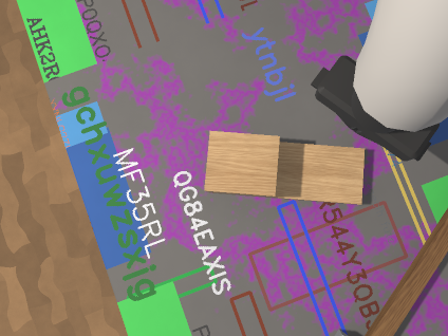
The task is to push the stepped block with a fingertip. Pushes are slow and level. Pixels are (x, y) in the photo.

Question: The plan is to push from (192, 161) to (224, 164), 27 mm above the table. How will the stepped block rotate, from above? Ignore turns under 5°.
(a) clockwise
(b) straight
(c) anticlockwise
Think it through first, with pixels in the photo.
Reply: In the photo, it goes mostly right.
The center of mass is at (266, 168).
The push's line passes through the center of mass.
Pushing right, through the center of mass, slides it with almost no turn.
Answer: b
